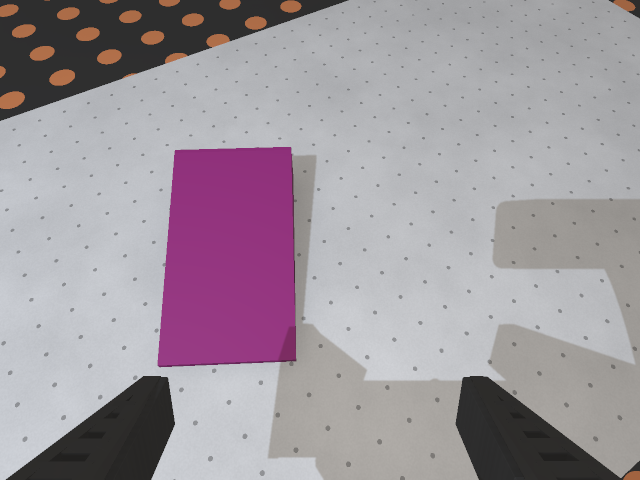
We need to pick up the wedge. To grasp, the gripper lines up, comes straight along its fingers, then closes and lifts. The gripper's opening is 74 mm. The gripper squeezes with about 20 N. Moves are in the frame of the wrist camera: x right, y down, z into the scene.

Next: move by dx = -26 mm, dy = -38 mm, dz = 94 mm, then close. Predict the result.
A finger hits the wedge on the way in.

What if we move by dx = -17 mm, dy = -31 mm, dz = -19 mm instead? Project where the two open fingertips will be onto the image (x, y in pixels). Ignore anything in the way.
(57, 289) and (407, 290)

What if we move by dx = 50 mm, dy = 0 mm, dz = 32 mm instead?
(356, 362) and (574, 362)

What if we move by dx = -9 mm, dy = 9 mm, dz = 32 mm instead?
(181, 388) and (399, 388)

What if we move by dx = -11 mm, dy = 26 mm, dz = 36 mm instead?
(179, 433) and (390, 433)

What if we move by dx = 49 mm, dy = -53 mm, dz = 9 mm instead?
(359, 198) and (620, 199)

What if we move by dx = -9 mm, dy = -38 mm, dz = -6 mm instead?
(124, 252) and (428, 253)
